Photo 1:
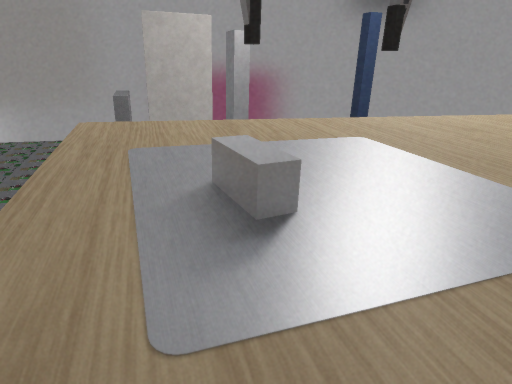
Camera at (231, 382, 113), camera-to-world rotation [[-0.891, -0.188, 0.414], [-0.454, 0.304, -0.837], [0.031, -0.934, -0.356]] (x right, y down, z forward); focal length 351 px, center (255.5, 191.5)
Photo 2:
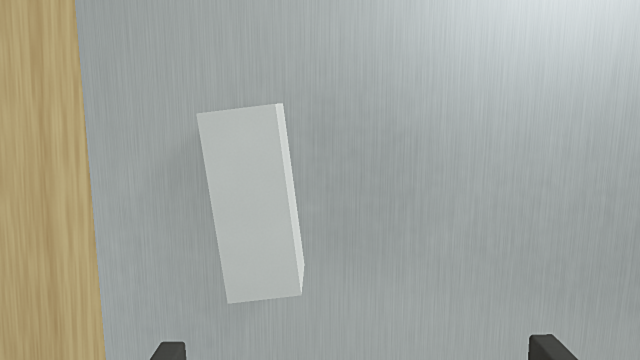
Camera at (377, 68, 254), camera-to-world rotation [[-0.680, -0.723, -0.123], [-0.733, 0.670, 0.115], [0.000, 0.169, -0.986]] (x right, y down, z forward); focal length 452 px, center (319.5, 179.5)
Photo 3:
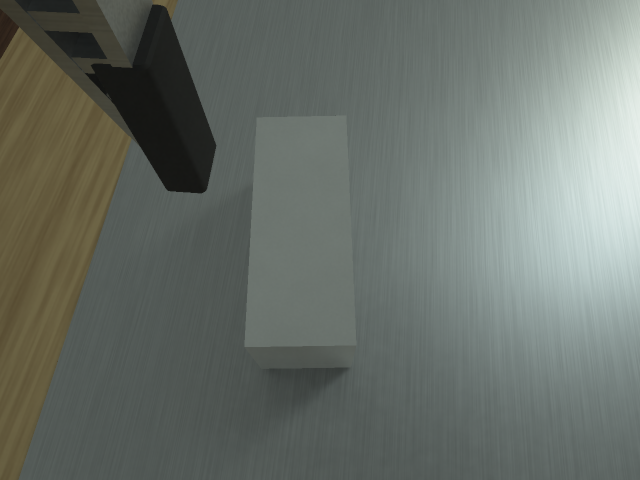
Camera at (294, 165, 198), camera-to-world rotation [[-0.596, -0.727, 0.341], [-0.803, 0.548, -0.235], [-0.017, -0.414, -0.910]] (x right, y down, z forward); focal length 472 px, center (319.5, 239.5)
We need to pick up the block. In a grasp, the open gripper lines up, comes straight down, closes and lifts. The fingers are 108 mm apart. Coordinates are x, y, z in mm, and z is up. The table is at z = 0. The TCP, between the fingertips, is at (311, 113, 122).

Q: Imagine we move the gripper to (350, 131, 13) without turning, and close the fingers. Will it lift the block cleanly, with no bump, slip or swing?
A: Yes.

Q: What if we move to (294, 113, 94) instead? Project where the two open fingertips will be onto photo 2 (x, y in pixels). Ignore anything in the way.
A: (241, 347) and (522, 342)

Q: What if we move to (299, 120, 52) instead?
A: (237, 302) and (464, 297)
